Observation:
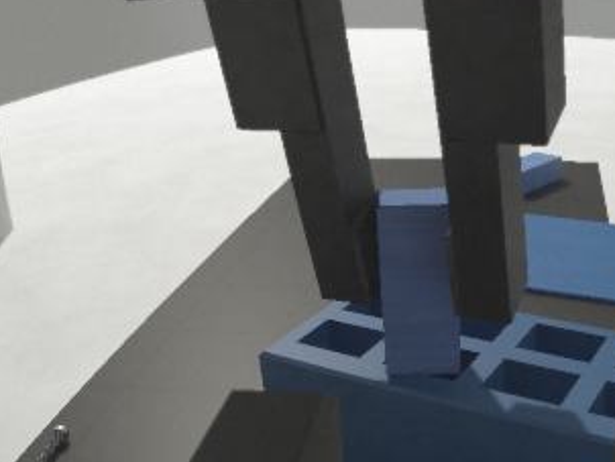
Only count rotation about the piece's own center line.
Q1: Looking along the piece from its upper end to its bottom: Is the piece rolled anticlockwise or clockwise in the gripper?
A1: anticlockwise
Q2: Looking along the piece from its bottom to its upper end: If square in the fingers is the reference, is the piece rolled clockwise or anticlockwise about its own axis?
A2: clockwise
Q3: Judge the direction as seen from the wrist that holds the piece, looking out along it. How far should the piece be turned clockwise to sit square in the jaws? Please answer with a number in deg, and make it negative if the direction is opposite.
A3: 20.6
